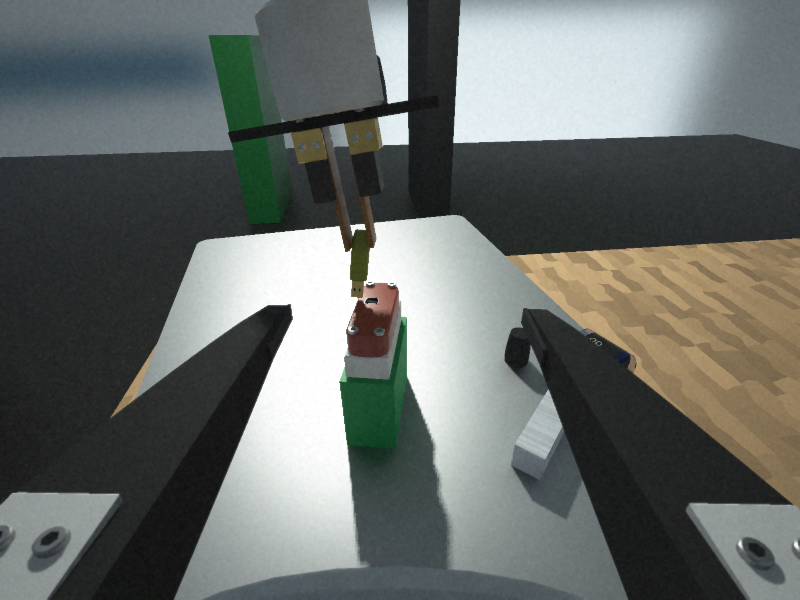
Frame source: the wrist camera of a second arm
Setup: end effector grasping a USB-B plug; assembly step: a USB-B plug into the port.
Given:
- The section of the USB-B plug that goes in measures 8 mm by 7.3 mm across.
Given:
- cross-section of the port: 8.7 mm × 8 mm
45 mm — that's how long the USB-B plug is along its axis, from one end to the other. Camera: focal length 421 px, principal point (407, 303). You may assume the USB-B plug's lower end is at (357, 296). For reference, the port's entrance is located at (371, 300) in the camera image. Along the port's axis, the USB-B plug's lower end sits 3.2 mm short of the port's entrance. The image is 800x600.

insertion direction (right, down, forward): [0.01, 0.85, 0.53]
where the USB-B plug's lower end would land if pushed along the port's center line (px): (357, 300)
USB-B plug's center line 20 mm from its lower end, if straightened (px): (355, 270)
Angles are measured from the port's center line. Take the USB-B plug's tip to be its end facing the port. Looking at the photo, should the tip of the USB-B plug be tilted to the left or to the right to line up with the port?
To the right.
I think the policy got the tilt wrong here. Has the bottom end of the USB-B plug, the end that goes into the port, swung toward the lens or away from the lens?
toward
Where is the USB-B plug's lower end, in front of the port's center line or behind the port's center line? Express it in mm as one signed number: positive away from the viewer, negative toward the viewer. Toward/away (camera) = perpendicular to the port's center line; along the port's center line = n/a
1.6
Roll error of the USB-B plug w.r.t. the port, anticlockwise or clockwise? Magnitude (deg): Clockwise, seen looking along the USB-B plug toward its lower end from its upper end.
Unclear from this view: probably between 18.0 deg clockwise and 21.0 deg anticlockwise. A closer look or another angle would help.
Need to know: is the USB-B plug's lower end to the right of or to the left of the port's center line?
left
